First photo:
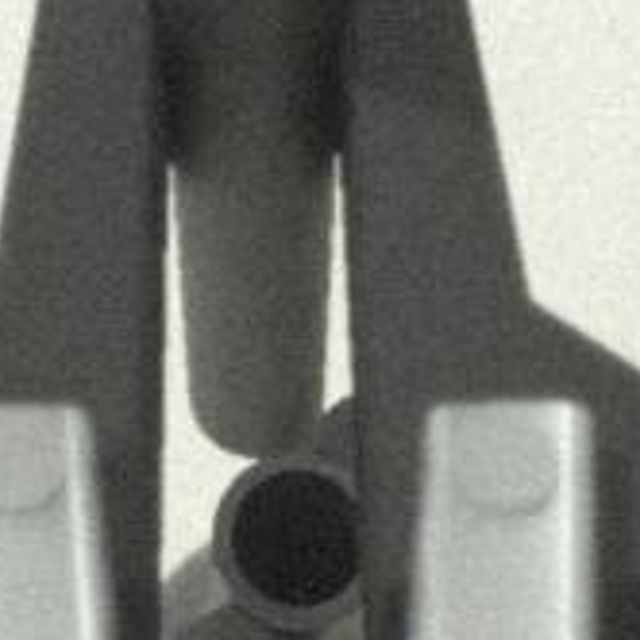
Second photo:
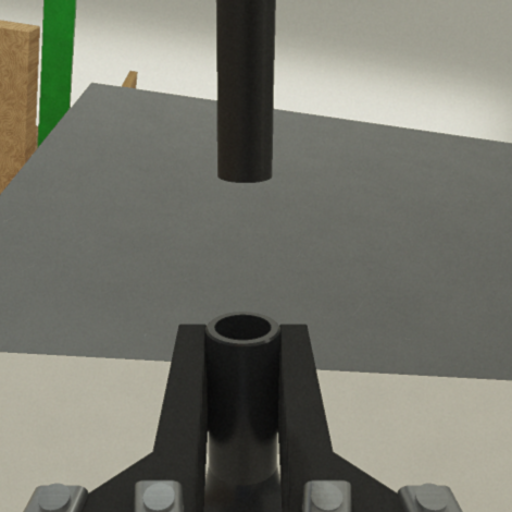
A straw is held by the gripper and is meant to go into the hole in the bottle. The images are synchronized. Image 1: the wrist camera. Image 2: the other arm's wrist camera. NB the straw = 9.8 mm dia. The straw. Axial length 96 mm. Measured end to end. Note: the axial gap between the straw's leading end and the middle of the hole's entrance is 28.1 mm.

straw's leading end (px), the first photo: [256, 390]
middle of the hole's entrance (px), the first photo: [299, 537]
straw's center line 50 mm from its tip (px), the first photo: [253, 82]
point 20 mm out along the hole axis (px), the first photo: [301, 458]
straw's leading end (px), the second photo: [244, 175]
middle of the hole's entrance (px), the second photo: [242, 326]
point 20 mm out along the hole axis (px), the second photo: [242, 226]
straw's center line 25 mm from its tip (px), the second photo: [245, 28]
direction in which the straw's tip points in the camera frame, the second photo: [-0.01, 0.93, 0.38]
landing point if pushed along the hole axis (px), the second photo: [244, 317]
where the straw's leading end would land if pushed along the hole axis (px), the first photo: [258, 507]
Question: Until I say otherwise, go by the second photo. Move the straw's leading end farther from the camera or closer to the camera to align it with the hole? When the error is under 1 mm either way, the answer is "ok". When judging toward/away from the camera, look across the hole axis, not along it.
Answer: closer
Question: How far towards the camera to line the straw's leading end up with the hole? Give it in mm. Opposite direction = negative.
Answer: 4
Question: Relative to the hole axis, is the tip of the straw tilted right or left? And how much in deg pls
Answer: 0°
